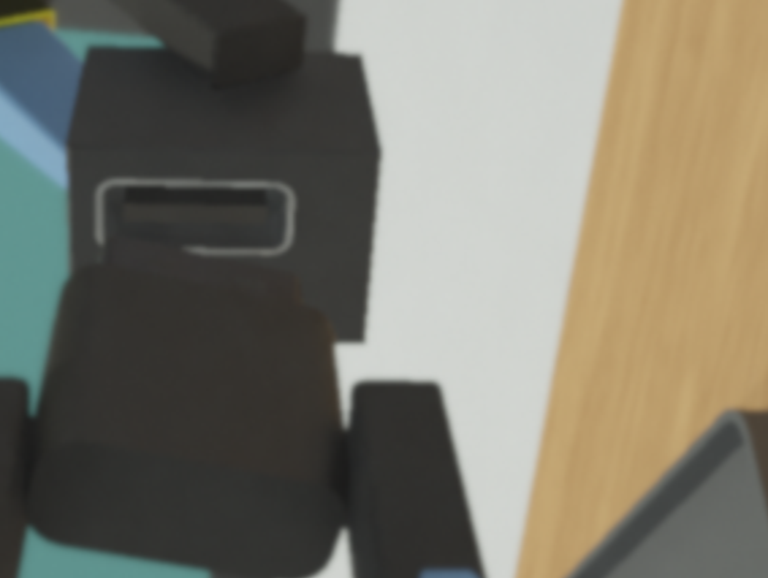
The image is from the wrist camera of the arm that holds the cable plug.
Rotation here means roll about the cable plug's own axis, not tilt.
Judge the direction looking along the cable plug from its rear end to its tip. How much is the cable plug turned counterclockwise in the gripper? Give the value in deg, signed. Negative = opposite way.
-13
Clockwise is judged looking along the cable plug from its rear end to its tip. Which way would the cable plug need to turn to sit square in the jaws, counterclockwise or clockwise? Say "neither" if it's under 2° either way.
counterclockwise
